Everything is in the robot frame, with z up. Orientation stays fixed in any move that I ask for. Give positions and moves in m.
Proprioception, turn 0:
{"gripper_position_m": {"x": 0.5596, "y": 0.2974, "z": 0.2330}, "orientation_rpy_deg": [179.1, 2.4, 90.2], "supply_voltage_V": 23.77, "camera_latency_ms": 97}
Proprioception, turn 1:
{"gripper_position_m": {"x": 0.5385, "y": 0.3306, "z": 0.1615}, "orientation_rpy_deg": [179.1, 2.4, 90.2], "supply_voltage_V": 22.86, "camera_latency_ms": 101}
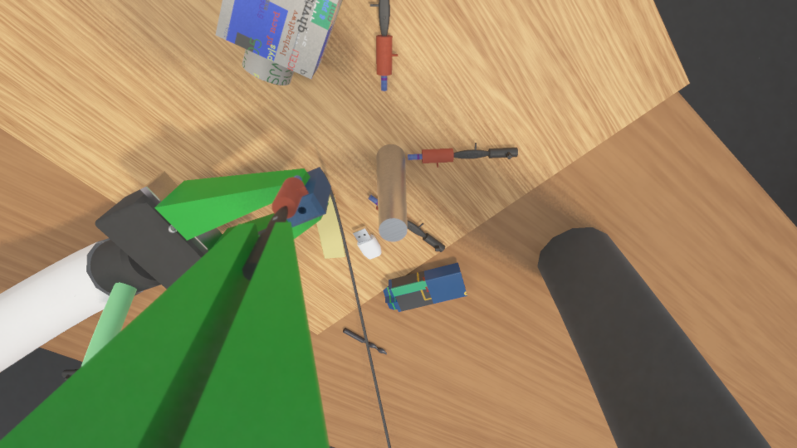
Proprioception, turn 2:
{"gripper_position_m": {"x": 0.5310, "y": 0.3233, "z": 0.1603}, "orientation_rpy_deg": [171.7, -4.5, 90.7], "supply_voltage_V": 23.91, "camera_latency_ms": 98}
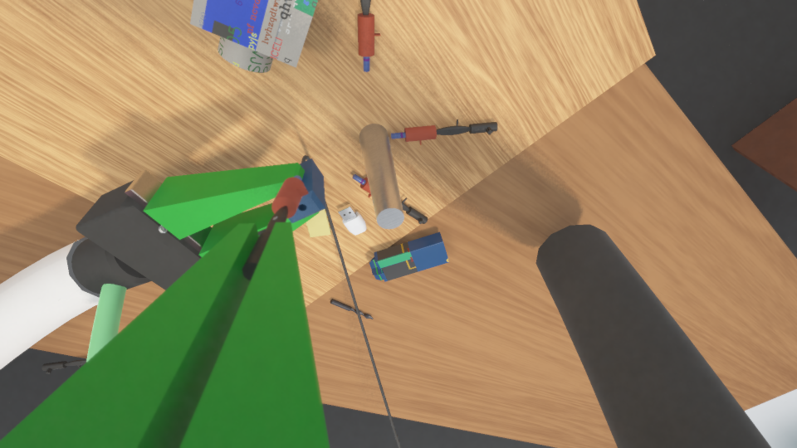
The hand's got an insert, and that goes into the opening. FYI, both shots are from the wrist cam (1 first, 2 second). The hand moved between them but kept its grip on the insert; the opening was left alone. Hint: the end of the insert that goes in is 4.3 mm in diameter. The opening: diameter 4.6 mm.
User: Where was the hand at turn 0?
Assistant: {"x": 0.5596, "y": 0.2974, "z": 0.2330}
